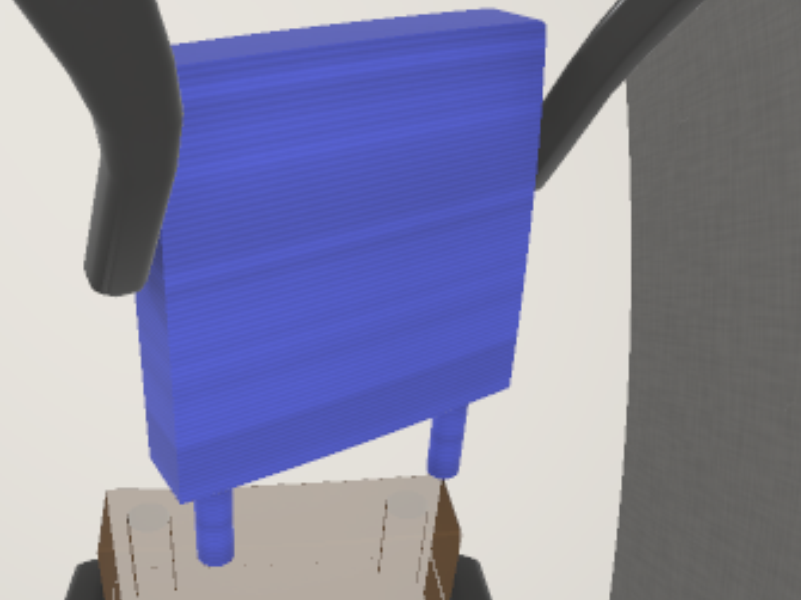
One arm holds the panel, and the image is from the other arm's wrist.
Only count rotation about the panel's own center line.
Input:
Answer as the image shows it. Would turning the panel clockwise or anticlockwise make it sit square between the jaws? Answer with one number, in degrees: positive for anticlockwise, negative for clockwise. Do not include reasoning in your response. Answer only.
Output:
0
